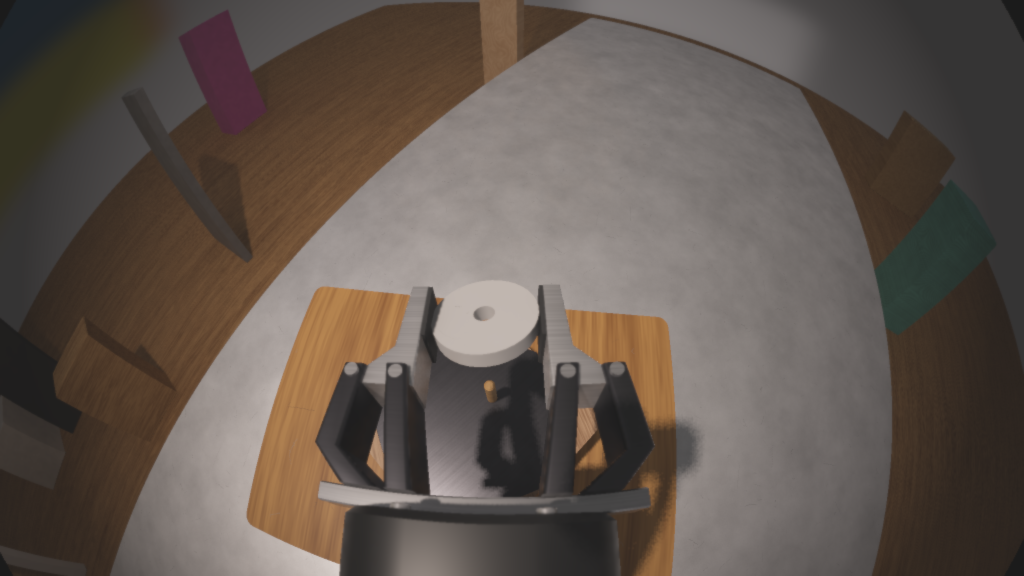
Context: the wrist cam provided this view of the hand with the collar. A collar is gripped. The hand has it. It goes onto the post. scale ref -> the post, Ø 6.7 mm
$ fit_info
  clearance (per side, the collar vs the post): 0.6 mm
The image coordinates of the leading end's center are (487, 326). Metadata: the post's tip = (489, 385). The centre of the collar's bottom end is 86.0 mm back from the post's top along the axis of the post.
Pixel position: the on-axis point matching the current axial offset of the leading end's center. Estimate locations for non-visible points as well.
(474, 312)

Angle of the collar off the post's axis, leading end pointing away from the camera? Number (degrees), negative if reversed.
-19

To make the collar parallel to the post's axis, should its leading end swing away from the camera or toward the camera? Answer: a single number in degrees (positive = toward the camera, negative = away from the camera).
-19

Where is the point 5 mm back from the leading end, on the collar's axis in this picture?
(484, 316)

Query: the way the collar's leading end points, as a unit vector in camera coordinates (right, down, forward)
[0.11, 0.78, 0.62]

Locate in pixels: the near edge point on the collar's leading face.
(494, 366)

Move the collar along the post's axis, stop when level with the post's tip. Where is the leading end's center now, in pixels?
(497, 394)

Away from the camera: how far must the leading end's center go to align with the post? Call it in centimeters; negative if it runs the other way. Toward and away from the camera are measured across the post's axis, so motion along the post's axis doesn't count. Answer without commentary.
0.7

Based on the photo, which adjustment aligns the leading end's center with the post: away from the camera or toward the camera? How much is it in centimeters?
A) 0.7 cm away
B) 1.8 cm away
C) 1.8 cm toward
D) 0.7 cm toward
A

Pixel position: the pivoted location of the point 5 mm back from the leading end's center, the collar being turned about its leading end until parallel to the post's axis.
(486, 320)
